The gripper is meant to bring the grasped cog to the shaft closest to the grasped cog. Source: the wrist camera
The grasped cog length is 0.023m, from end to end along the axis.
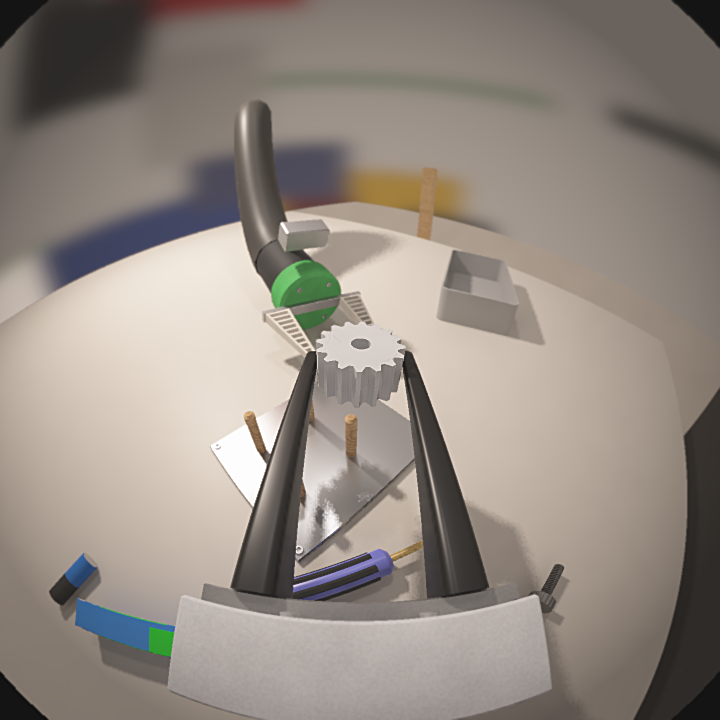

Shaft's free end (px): (351, 417)
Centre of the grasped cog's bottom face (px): (358, 378)
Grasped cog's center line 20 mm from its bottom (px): (360, 348)
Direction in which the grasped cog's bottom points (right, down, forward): [-0.06, 0.80, 0.60]
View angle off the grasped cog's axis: 50°
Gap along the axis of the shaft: 34.1 mm
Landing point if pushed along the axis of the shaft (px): (357, 419)
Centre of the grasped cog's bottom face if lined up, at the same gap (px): (351, 376)
